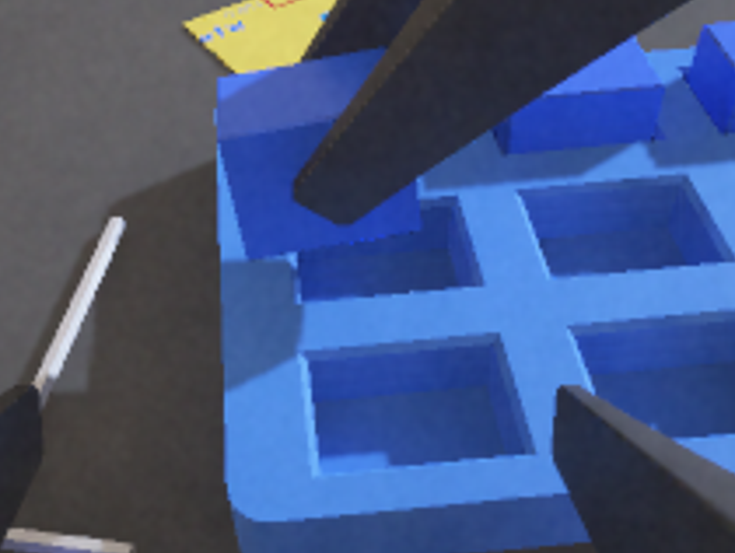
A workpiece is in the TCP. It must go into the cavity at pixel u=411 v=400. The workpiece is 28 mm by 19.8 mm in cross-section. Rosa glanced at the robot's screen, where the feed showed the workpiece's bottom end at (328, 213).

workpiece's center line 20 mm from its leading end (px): (309, 105)
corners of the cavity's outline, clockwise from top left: (307, 356), (493, 338), (526, 449), (319, 470)
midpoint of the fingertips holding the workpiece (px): (308, 162)
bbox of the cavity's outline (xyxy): [307, 338, 526, 470]
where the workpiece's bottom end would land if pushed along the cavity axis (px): (330, 254)
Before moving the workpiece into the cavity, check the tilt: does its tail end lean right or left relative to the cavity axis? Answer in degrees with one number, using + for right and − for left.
-6.4
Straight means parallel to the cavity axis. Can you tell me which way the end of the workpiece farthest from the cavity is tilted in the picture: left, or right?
Left
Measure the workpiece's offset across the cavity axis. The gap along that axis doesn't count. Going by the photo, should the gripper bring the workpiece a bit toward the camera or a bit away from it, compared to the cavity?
A bit toward the camera, 32.1 mm.
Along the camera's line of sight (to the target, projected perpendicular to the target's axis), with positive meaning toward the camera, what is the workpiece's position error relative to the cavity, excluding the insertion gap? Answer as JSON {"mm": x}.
{"mm": -32.1}
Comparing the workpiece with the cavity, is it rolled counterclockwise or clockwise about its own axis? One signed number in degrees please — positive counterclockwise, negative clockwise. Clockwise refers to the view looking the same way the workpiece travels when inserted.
0.4
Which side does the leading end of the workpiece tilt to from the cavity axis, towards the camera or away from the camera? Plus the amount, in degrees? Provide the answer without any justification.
towards, 6.0 degrees
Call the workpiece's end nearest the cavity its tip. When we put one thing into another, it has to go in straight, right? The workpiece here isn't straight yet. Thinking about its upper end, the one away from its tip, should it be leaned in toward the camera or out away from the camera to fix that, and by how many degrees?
In toward the camera, 6.0 degrees.
